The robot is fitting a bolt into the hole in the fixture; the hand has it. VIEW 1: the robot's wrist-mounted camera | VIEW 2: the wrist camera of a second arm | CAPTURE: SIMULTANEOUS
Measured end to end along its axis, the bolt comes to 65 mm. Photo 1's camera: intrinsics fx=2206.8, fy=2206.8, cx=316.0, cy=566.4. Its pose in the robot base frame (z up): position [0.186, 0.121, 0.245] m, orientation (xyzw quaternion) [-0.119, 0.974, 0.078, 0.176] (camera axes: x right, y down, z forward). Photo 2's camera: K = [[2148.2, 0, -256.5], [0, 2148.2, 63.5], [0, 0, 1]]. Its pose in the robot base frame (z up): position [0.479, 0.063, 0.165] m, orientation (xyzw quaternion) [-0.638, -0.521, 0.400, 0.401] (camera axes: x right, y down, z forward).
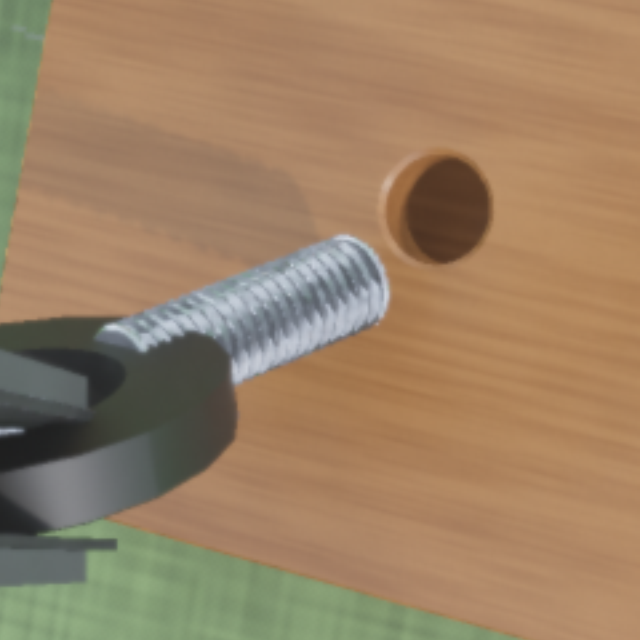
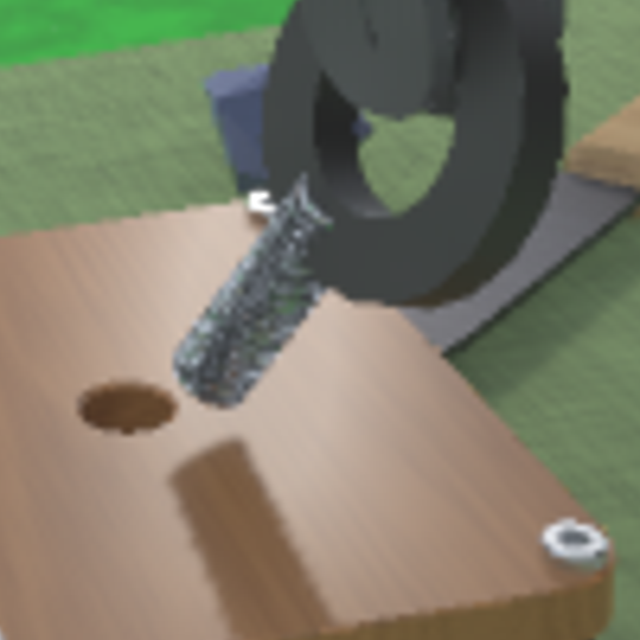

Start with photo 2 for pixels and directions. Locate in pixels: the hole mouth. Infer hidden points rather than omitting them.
(126, 406)
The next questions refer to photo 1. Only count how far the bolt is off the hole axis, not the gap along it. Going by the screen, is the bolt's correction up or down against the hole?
The correction is up on the screen.
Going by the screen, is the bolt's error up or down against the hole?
The error is down on the screen.
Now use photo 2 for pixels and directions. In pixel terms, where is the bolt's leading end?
(207, 378)
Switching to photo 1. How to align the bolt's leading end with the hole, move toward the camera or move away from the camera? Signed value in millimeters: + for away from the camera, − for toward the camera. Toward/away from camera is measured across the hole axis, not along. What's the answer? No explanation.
-6
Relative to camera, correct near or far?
Near
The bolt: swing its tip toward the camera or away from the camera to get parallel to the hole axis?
Away
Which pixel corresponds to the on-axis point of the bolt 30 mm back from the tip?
(129, 372)
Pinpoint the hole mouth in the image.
(435, 209)
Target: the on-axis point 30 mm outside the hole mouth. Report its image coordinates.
(330, 196)
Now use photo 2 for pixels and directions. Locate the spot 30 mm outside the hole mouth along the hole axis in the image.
(119, 181)
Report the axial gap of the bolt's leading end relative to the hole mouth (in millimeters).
5 mm
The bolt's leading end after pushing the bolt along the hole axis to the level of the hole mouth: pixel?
(207, 416)
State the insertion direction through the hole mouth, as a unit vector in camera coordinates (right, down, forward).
[0.09, 0.93, 0.36]
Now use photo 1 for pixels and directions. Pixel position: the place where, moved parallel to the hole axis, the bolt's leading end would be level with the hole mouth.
(374, 281)
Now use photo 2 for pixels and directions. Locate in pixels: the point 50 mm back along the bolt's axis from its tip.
(432, 76)
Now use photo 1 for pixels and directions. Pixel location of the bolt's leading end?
(356, 280)
